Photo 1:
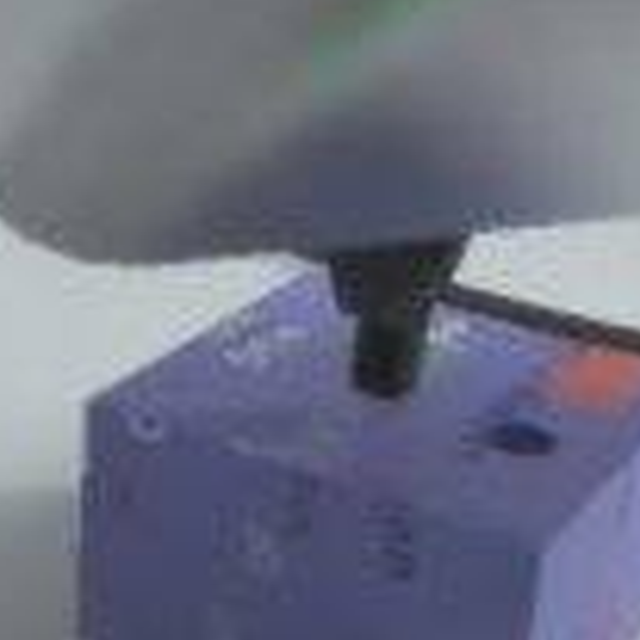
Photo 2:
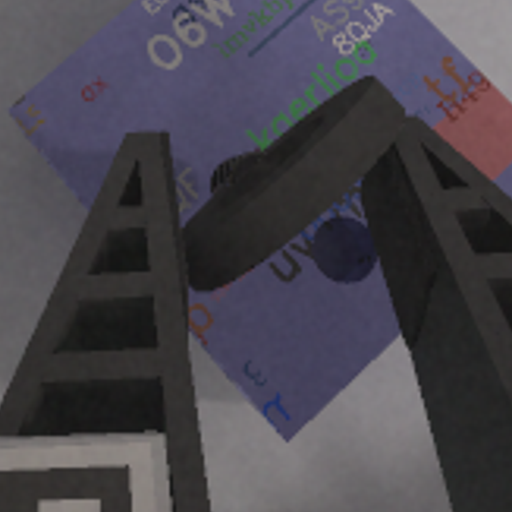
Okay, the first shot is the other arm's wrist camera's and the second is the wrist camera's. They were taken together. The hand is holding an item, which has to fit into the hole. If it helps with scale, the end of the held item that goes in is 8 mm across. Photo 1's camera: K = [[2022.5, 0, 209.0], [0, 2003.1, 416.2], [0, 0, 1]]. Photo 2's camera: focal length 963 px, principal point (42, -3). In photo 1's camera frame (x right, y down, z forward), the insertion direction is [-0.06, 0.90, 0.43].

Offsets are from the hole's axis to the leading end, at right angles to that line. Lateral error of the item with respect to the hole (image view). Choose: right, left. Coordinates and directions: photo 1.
Left
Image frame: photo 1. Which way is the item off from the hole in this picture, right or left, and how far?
Left, 15.2 mm
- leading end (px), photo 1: (382, 385)
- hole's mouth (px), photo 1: (519, 438)
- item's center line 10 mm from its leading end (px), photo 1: (397, 301)
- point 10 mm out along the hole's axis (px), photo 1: (531, 354)
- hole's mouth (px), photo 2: (344, 249)
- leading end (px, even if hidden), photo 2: (241, 187)
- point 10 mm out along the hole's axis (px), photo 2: (365, 250)
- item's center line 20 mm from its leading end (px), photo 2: (277, 183)
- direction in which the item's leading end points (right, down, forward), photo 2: [0.01, 0.21, 0.98]
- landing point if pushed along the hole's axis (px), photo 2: (236, 189)
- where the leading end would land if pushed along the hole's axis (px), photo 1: (378, 418)
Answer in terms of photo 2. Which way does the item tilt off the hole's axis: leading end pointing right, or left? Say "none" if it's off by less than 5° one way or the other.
none
